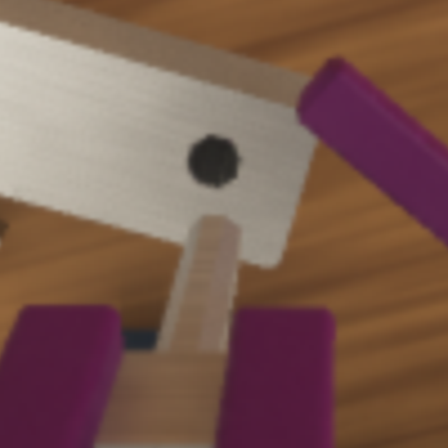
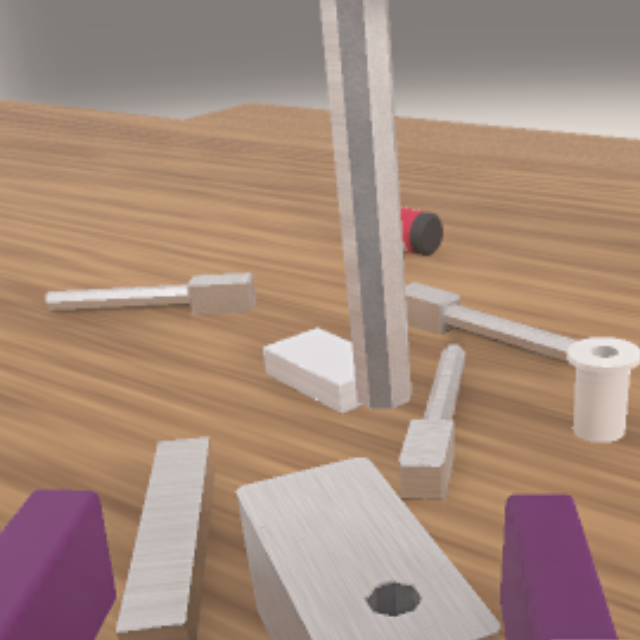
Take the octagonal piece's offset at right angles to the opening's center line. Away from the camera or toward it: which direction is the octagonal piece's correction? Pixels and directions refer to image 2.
Away from the camera.
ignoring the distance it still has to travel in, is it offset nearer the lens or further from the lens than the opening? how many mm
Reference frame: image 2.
nearer the lens, 3 mm
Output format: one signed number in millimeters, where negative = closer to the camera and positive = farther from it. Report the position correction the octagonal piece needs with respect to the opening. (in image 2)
3
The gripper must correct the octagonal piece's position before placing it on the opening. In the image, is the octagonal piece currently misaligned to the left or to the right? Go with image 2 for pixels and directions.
To the right
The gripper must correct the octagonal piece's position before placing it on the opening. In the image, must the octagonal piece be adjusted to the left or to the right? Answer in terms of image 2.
To the left
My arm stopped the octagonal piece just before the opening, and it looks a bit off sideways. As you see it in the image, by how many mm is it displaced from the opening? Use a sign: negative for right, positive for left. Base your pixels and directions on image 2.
-1 mm
